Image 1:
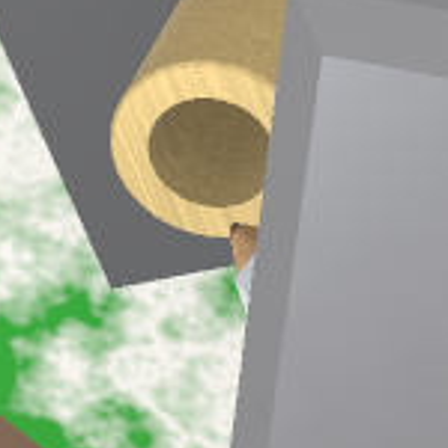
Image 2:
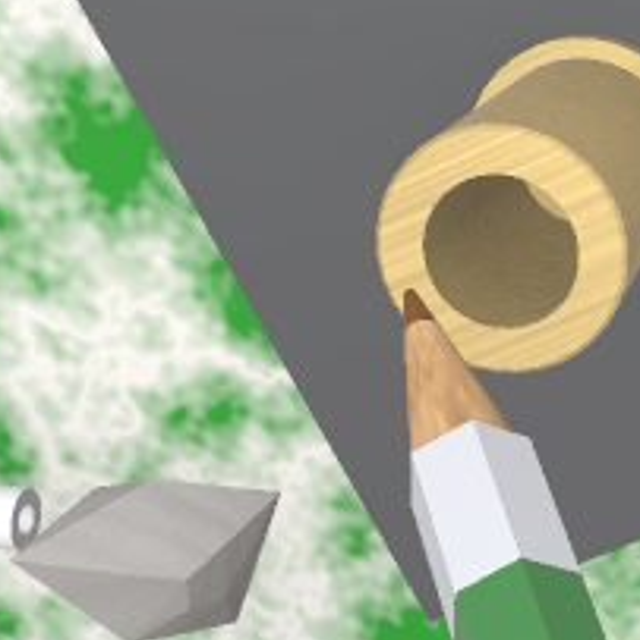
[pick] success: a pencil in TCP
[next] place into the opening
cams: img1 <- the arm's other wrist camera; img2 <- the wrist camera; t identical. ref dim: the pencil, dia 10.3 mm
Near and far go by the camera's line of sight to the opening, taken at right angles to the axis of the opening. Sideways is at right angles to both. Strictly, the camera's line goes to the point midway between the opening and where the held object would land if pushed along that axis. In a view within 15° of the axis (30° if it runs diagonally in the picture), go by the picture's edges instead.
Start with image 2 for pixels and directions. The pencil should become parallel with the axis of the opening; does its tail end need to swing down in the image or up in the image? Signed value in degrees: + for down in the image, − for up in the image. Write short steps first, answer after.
Leading end at [409, 293]
30 mm back along its center line: [495, 543]
If it were straight, that would be at [293, 406]
The difference has a component of 160.3 px down in the image
At about 13.3 px/mm, that's 160.3 / 13.3 = 12.1 mm
Its tail end leans asin(12.1 / 30) = 24° that way, so its leading end points up in the image
Answer: -24
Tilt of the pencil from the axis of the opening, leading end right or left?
left
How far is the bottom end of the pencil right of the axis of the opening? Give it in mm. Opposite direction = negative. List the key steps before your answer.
Leading end at [409, 293], opening at [500, 252]
Gap along the axis ≈ 1.4 mm
Pushed straight in, it lands at [413, 289]
Its miss has a component of 90.0 px left
Scale that way ≈ 11.75 px/mm
Offset = 90.0 / 11.75 = 7.7 mm
Answer: -7.7
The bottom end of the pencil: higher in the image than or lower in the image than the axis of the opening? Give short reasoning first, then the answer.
Leading end at [409, 293], opening at [500, 252]
Gap along the axis ≈ 1.4 mm
Pushed straight in, it lands at [413, 289]
Its miss has a component of 37.8 px down in the image
Scale that way ≈ 11.63 px/mm
Offset = 37.8 / 11.63 = 3.3 mm
Answer: lower
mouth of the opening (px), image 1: [211, 153]
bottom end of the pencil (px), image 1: [234, 227]
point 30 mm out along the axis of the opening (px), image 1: [122, 347]
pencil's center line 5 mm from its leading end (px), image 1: [245, 239]
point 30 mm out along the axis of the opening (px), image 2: [406, 356]
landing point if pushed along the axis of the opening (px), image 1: [237, 219]
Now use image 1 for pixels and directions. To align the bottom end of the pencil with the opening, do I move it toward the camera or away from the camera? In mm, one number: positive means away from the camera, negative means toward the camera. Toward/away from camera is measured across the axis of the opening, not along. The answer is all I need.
-6.5
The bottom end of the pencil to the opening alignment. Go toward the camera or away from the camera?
toward
